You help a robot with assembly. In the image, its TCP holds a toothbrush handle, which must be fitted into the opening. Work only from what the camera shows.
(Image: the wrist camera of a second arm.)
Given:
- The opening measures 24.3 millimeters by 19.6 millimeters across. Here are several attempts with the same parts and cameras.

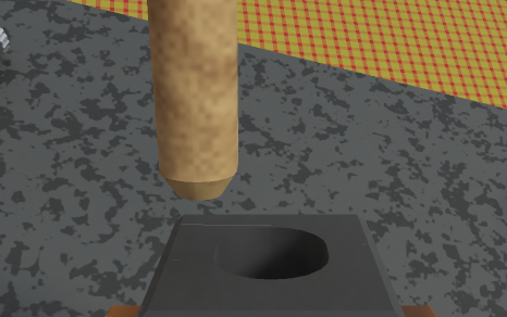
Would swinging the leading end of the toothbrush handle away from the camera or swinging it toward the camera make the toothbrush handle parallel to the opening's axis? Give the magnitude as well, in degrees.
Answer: Toward, 2.4 deg

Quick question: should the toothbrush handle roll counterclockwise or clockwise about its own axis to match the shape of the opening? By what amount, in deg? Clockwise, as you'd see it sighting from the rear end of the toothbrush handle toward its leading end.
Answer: 0.0 deg

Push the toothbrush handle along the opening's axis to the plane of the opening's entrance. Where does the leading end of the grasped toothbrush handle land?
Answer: (204, 251)

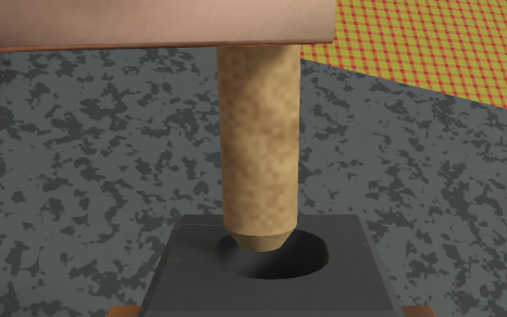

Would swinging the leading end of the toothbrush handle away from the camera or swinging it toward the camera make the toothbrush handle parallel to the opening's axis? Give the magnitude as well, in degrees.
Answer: Toward, 0.1 deg

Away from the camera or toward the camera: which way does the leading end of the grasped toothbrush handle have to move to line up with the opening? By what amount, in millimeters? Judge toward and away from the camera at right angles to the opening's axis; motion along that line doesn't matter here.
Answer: 0 mm

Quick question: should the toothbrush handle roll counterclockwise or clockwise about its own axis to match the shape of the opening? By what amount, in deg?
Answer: 0.0 deg

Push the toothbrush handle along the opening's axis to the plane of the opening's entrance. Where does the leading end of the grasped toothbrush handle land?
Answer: (260, 250)
